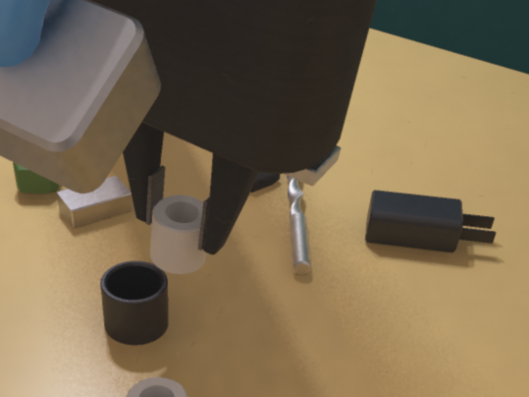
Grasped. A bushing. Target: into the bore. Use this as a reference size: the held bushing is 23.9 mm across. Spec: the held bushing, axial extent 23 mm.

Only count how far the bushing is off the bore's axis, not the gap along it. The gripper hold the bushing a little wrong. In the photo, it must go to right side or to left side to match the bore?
Left side

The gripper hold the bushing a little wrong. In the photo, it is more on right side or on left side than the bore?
Right side

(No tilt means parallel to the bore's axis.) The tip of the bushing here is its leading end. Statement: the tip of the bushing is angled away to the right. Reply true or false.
false

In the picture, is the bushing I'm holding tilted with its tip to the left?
Yes

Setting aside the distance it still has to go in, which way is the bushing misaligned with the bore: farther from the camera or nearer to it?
Nearer

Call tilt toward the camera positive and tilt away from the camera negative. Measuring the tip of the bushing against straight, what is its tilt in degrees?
-4°

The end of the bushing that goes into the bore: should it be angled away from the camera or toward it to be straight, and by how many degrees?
Toward the camera, 4°
